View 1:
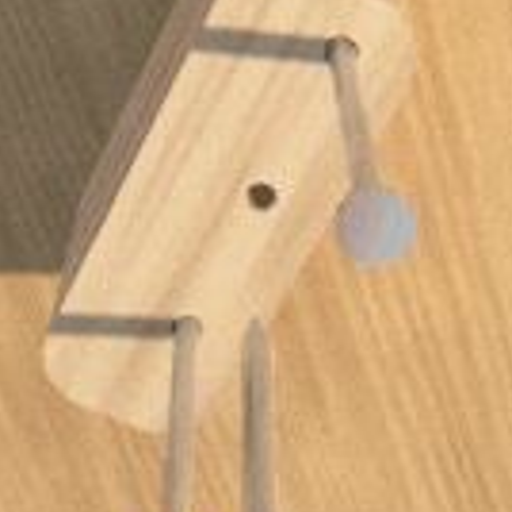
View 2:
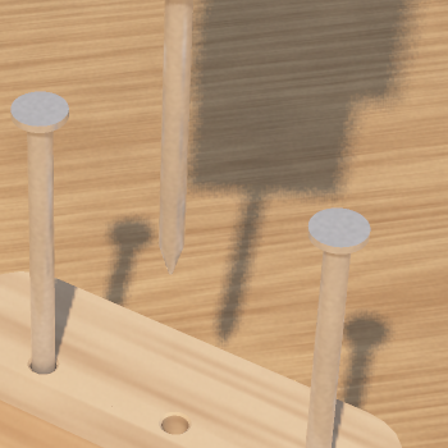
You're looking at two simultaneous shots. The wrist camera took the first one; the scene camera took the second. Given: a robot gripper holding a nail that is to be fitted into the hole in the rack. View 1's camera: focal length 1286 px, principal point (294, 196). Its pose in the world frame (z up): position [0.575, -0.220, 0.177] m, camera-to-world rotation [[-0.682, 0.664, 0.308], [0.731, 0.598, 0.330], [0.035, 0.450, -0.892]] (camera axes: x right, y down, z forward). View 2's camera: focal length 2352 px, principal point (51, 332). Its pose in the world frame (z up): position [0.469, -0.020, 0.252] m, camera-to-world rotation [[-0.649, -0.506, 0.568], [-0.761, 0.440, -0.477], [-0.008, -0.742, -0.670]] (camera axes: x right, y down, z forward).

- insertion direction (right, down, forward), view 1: [-0.04, -0.45, 0.89]
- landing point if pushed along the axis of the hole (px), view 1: (253, 207)
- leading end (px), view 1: (255, 318)
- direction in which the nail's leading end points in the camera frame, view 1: [-0.04, -0.45, 0.89]
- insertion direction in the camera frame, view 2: [0.01, 0.74, 0.67]
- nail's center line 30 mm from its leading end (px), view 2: (176, 74)
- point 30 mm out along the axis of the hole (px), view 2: (181, 244)
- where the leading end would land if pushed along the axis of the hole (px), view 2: (165, 417)
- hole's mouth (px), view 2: (175, 423)

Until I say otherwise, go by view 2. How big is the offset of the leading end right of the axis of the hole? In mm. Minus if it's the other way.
-1
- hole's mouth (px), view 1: (260, 198)
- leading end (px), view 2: (170, 273)

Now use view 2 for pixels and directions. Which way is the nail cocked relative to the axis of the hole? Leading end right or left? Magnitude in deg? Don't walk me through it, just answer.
0°

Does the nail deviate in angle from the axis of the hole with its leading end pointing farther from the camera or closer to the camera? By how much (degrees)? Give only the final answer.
0°

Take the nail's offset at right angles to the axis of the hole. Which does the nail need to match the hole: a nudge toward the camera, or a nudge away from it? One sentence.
It needs a nudge toward the camera.

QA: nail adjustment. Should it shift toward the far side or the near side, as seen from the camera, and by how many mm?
Near side, 1 mm
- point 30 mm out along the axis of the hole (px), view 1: (264, 336)

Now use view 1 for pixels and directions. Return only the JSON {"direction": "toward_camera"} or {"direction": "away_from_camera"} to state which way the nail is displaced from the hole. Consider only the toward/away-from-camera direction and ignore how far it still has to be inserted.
{"direction": "away_from_camera"}

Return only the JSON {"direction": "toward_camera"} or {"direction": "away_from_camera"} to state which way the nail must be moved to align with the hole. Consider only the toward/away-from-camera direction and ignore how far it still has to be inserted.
{"direction": "toward_camera"}

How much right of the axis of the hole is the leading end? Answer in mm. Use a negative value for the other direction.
-1
